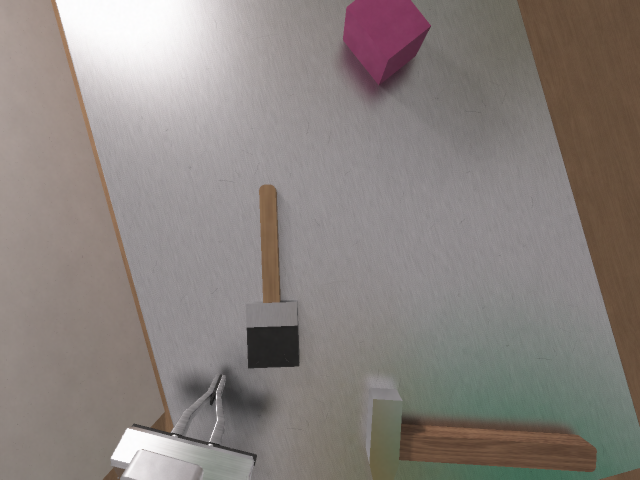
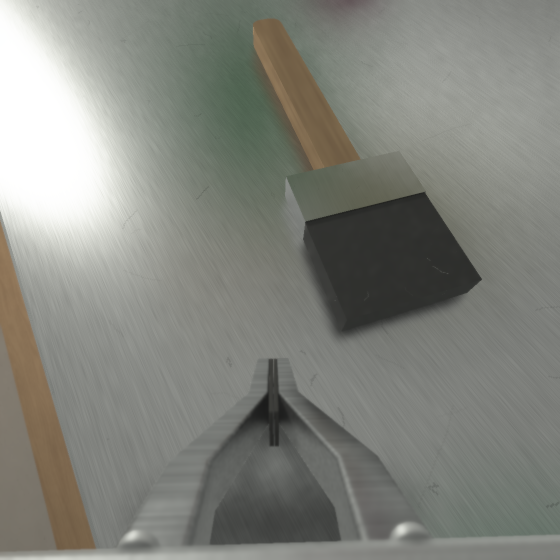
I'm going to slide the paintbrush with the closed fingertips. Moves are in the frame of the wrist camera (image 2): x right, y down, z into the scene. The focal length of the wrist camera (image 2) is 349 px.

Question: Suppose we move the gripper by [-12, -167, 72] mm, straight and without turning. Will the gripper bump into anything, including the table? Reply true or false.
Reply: false
